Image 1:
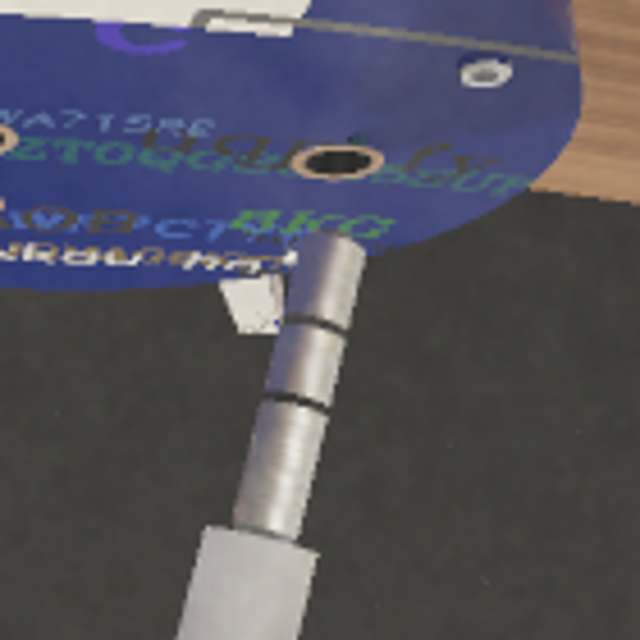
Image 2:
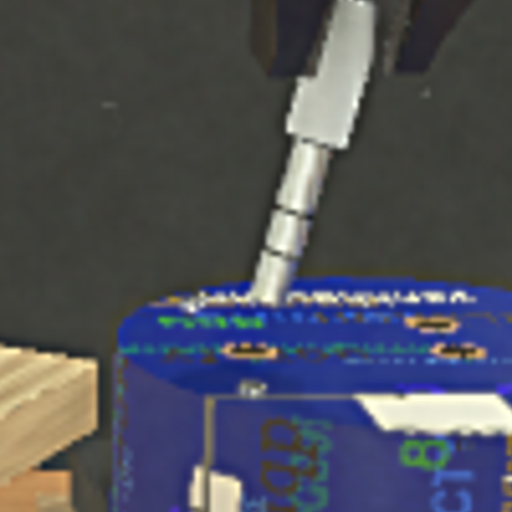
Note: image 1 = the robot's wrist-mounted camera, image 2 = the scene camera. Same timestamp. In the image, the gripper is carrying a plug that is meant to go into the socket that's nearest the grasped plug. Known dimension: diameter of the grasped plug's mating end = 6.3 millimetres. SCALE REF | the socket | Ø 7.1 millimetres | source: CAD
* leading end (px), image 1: [335, 237]
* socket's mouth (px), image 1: [337, 162]
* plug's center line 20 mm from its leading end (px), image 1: [287, 436]
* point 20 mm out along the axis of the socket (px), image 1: [346, 355]
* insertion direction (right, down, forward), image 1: [-0.01, -0.98, 0.18]
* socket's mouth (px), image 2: [249, 351]
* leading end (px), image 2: [266, 305]
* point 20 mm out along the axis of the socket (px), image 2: [255, 239]
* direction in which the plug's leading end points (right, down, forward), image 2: [-0.26, 0.96, 0.10]
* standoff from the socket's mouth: 9.2 mm
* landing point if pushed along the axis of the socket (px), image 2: [264, 357]
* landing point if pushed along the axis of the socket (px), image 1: [331, 148]
